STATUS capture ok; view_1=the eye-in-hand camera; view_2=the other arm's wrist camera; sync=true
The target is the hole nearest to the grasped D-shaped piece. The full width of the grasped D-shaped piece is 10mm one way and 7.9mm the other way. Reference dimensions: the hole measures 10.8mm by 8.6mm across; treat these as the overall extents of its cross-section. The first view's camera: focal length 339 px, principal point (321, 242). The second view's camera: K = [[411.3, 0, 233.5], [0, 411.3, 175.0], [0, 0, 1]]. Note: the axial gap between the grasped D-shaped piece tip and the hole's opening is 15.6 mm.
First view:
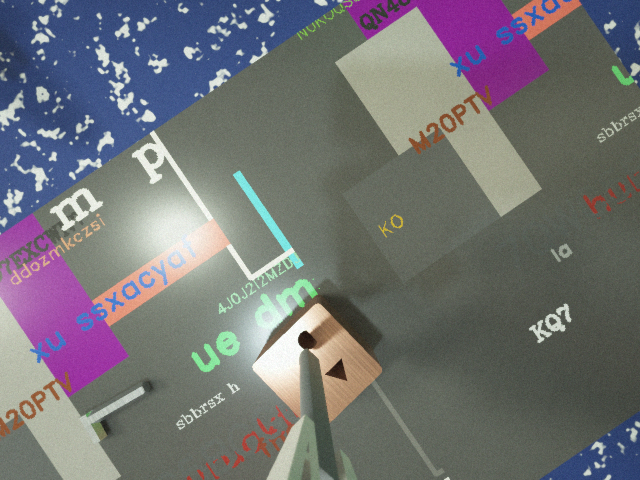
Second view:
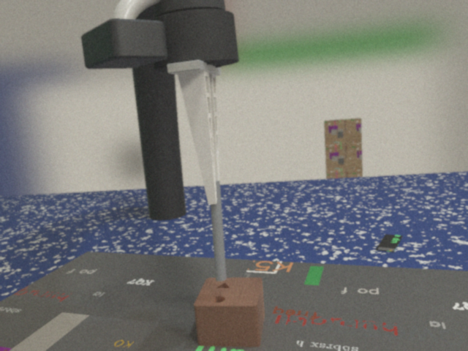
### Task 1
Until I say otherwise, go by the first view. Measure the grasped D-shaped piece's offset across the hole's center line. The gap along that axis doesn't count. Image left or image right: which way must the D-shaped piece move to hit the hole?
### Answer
Image left

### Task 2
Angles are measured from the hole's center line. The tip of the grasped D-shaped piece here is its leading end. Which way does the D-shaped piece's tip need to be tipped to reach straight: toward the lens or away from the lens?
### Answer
Away from the lens, by 4°.

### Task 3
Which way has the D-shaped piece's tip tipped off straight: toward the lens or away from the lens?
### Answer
Toward the lens, by 4°.

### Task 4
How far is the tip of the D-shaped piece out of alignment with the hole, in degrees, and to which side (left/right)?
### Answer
5 degrees, left

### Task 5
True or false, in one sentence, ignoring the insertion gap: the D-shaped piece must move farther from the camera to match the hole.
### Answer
False, it must not move farther from the camera.

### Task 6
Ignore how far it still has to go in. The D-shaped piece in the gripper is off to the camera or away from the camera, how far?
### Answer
Away from the camera, 4.3 mm.
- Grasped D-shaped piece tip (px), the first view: (309, 357)
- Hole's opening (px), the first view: (307, 339)
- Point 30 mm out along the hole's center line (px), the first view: (304, 358)
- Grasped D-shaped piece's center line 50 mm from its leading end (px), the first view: (314, 415)
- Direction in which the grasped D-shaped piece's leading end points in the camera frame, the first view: [-0.07, -0.07, 0.99]
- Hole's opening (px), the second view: (218, 299)
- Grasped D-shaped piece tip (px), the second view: (220, 279)
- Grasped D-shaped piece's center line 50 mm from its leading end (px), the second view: (216, 218)
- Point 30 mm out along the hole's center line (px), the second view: (215, 264)
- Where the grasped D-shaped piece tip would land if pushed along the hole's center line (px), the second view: (221, 296)
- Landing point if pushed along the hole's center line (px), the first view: (310, 348)
